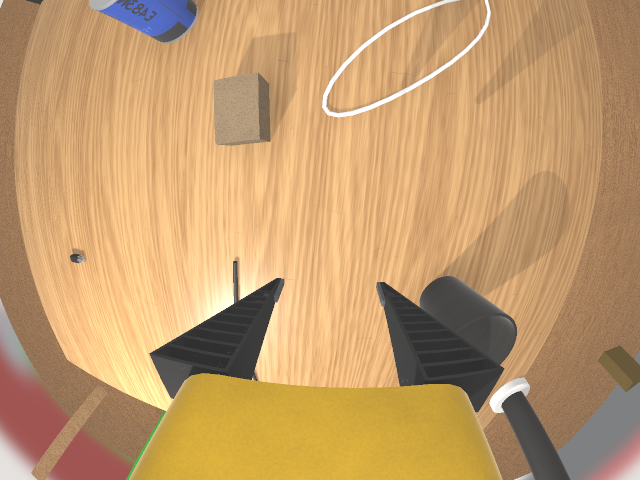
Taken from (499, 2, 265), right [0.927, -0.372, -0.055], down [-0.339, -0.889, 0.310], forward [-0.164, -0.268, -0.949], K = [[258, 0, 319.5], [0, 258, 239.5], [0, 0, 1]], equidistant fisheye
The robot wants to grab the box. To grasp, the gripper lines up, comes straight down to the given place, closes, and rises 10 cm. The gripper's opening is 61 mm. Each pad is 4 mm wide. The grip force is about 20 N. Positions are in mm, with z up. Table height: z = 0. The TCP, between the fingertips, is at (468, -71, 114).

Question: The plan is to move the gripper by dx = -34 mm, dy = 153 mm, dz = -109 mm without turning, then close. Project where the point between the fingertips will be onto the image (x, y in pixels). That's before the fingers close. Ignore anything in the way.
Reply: (246, 113)

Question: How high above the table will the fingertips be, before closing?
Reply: 6 mm

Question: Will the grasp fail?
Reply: No

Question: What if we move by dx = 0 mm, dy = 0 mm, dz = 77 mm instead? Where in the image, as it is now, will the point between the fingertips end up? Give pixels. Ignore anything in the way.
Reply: (326, 370)

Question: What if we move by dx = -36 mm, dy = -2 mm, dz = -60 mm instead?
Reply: (295, 266)
